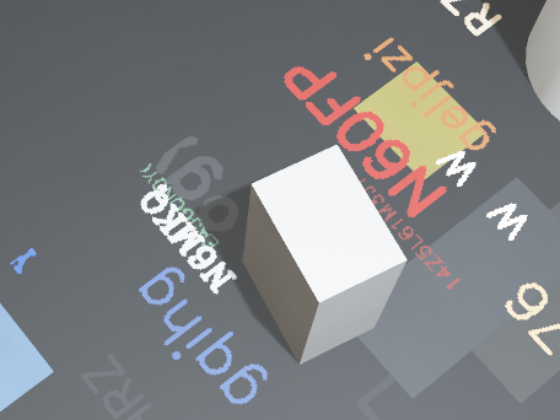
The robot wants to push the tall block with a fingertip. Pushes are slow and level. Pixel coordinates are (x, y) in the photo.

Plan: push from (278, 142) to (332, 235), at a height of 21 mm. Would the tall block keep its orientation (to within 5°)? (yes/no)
no
